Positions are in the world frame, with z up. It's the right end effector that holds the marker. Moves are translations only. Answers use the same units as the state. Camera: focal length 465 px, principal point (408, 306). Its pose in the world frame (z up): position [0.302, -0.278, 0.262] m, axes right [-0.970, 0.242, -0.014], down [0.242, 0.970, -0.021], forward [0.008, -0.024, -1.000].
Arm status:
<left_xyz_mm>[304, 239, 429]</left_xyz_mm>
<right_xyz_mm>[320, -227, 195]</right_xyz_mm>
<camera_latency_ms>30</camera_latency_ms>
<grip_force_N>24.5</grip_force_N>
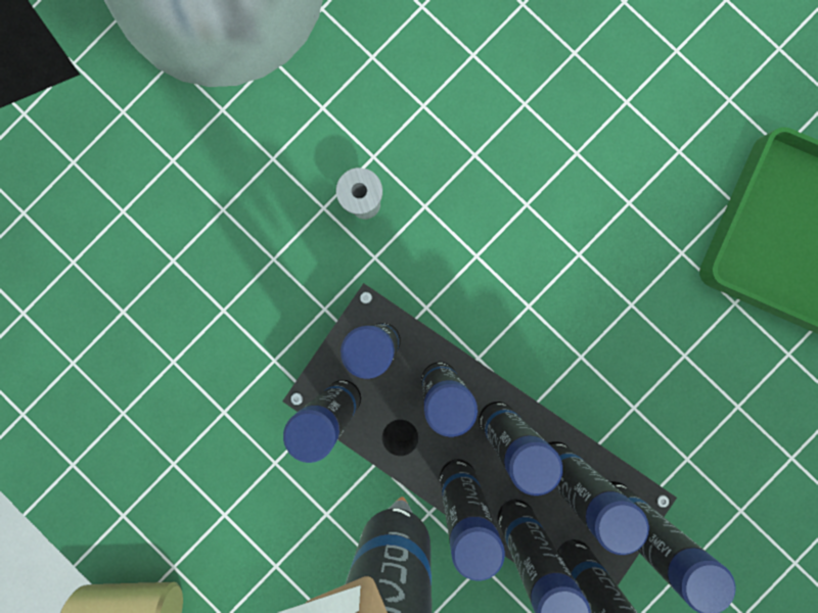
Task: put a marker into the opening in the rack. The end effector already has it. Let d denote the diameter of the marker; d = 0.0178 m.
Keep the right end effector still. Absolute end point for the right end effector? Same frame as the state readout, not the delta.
[320, -227, 195]
